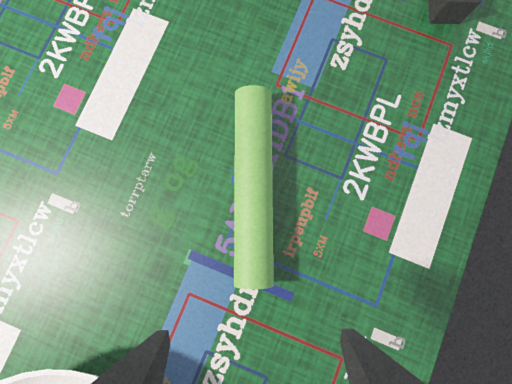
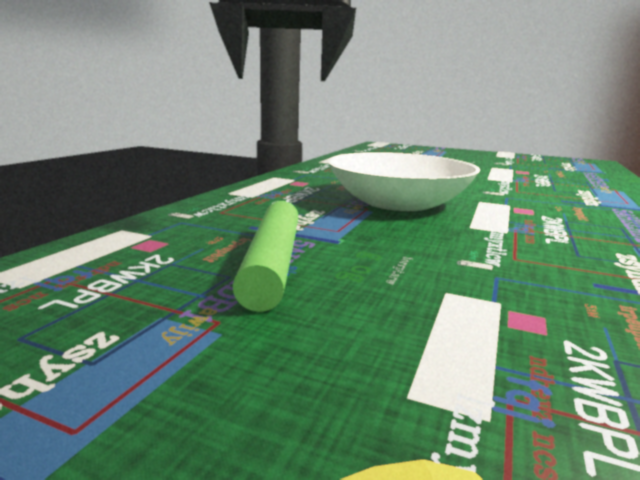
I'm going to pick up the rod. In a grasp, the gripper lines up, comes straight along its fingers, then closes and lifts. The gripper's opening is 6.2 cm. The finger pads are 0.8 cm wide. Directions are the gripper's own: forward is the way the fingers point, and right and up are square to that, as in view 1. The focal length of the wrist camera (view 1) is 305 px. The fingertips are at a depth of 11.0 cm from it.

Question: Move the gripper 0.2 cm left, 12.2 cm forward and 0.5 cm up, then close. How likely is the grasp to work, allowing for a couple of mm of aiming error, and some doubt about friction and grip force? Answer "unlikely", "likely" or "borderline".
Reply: borderline
